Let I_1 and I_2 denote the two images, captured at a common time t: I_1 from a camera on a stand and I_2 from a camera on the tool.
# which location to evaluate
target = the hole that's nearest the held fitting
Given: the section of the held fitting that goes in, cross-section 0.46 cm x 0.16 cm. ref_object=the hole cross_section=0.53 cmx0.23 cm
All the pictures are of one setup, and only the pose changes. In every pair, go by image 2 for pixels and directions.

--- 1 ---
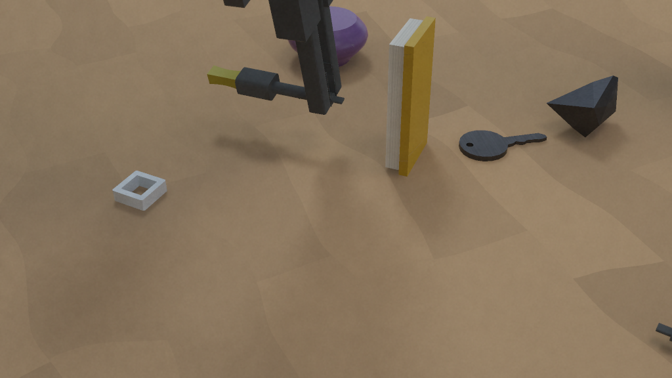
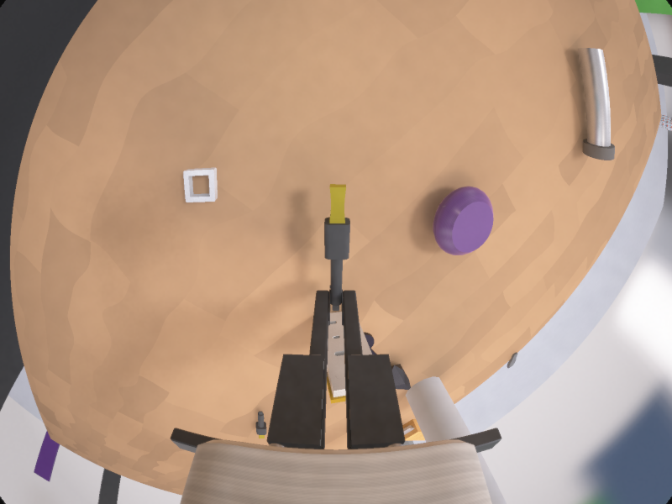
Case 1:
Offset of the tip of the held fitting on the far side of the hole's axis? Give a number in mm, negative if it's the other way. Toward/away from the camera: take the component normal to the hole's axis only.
-2
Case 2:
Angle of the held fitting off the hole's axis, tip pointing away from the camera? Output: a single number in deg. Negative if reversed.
0.0

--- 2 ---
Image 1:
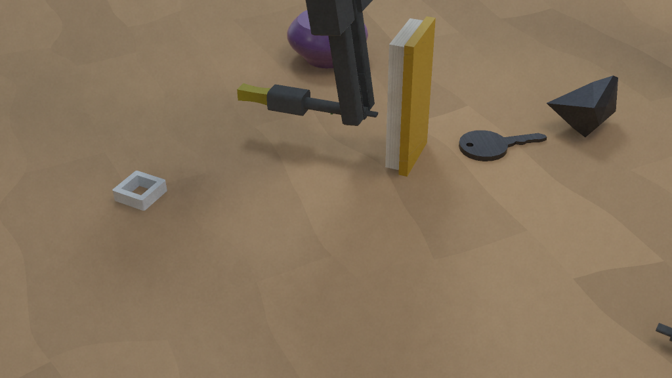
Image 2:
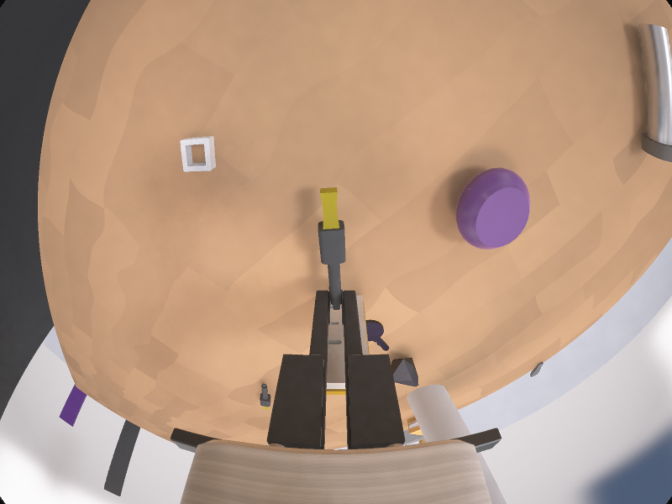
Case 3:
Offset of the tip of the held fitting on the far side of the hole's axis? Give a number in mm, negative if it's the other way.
4
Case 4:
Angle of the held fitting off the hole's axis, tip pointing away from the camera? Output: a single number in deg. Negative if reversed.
-0.5

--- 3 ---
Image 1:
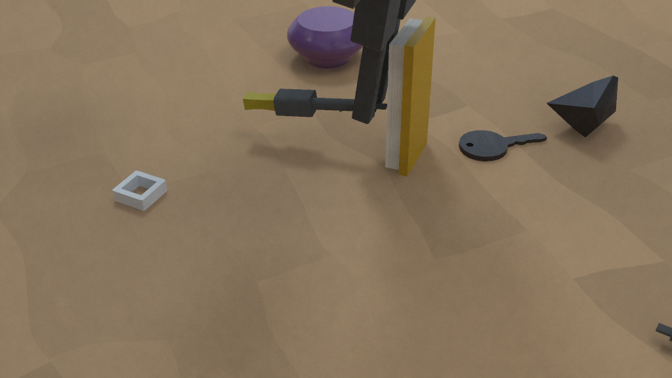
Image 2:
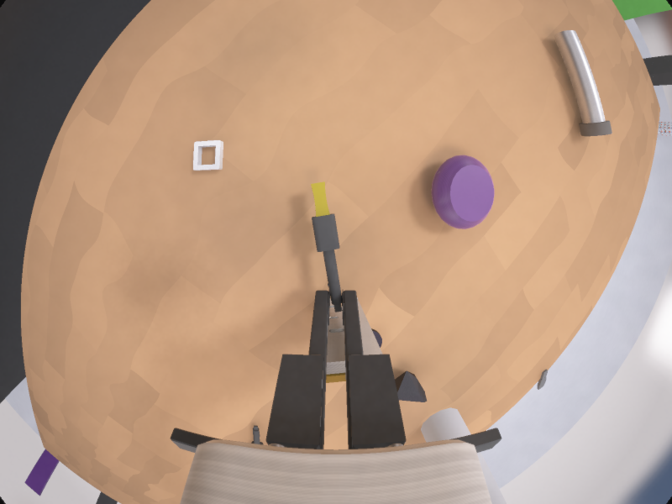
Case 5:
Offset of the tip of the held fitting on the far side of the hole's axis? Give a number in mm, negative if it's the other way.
-1
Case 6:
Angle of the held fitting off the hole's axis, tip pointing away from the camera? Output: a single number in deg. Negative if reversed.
-5.2
